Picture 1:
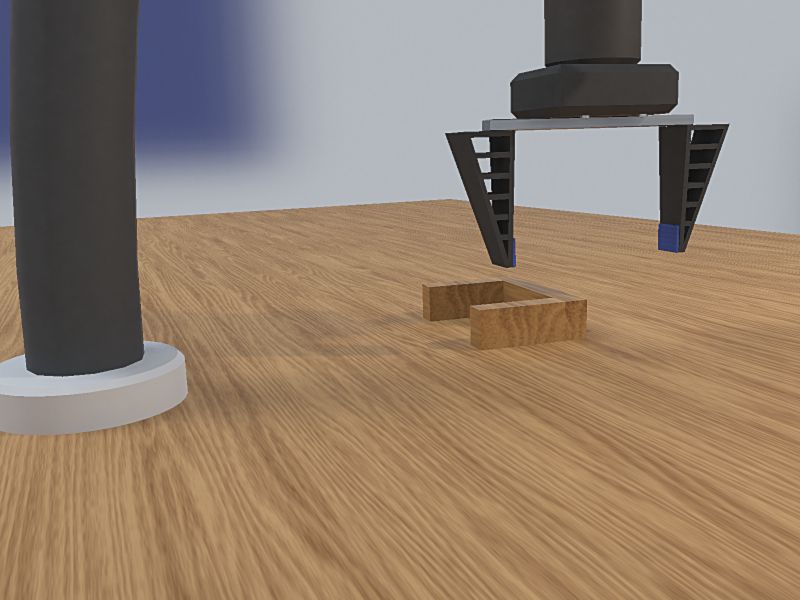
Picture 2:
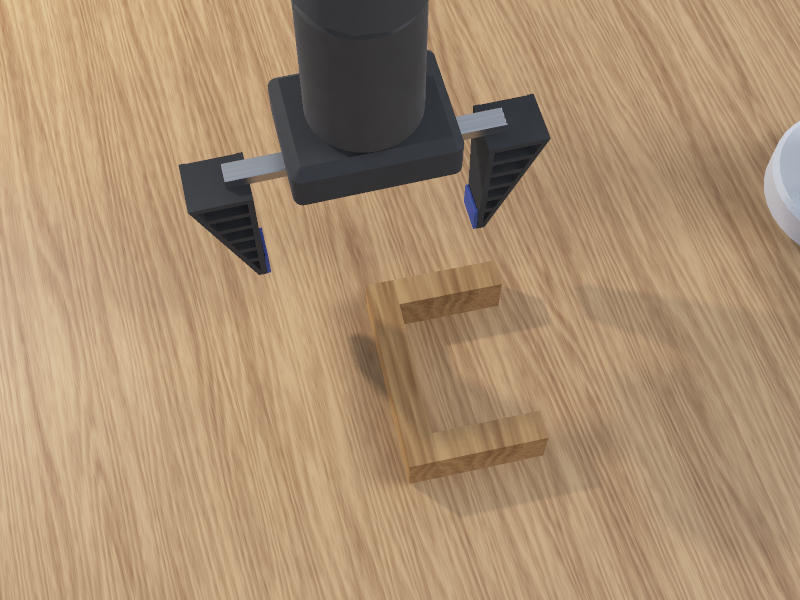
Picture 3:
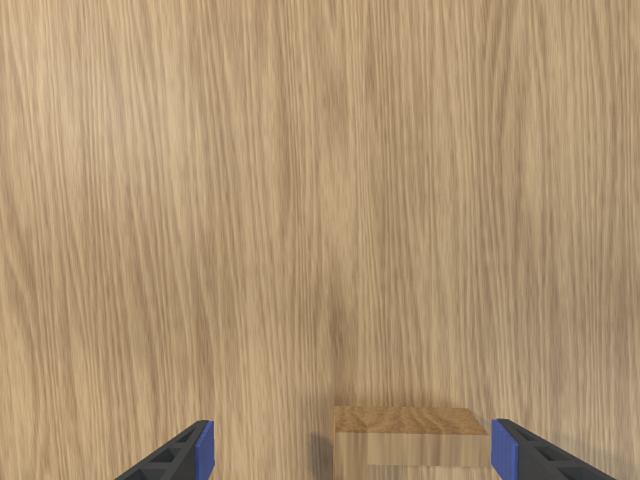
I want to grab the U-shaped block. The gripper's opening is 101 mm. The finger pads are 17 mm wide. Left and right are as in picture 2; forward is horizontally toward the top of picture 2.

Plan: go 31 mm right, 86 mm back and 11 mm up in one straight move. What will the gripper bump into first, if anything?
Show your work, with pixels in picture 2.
Path of the gripper's tip: (369, 236) to (434, 387)
Height above the table: 49 mm to 61 mm
Nothing is in the way.
Answer: Nothing
